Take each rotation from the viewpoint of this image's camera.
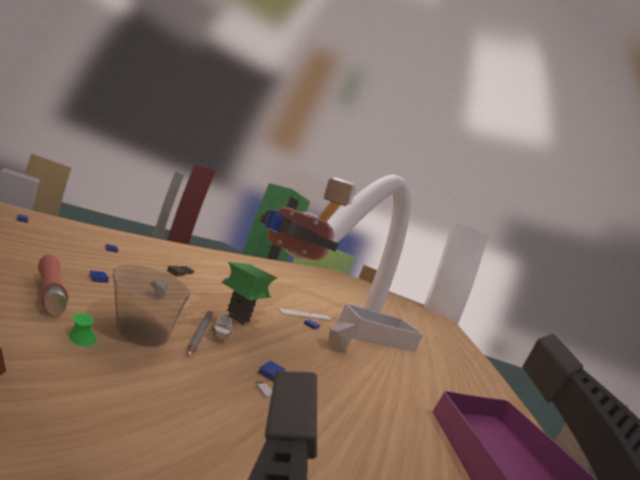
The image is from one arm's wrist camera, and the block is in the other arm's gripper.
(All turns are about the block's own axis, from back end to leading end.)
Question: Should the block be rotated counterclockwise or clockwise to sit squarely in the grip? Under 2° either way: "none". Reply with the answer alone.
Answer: Clockwise
